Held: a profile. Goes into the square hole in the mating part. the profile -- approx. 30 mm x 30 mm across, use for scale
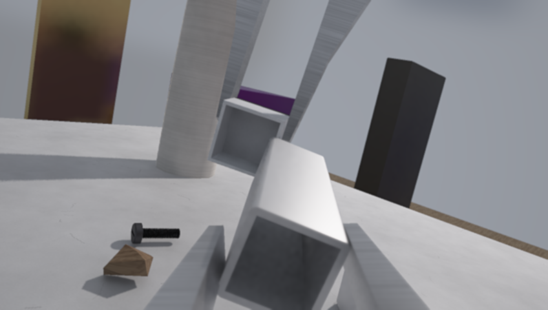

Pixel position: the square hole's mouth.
(244, 141)

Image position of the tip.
(287, 172)

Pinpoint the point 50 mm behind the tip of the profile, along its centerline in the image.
(285, 207)

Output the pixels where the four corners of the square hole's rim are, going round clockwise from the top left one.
(226, 104), (280, 123), (263, 176), (210, 158)

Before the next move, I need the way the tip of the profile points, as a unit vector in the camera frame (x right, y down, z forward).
[0.05, -0.22, 0.97]

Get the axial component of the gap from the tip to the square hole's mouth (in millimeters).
2.2 mm

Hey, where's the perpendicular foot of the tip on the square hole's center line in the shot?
(243, 141)

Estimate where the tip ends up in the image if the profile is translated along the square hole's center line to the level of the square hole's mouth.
(288, 171)

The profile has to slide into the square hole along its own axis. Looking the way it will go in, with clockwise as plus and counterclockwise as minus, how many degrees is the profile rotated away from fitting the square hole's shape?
+5°

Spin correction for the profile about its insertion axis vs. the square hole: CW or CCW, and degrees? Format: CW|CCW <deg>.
CCW 5

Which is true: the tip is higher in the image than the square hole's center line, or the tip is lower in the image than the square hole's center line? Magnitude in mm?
lower, 15.7 mm

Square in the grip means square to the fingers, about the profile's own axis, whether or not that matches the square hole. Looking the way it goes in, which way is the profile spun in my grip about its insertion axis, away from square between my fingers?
Clockwise

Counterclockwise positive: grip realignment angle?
+23°

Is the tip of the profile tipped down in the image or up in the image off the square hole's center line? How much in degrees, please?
up, 2°

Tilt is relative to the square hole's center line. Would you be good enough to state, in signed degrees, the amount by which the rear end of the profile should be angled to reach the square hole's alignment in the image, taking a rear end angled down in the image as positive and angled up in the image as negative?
-2°
